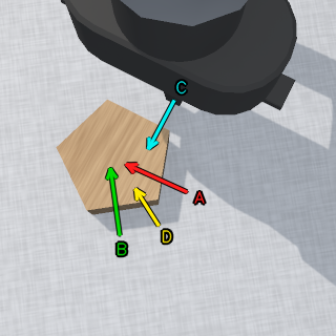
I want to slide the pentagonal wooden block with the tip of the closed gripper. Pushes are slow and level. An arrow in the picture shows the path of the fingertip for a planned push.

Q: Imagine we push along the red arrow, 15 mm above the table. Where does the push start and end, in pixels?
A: From (186, 191) to (127, 164)

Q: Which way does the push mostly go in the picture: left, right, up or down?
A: left

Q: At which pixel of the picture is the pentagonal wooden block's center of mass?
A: (117, 161)

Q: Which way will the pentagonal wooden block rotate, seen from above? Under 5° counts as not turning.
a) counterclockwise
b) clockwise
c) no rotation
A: c
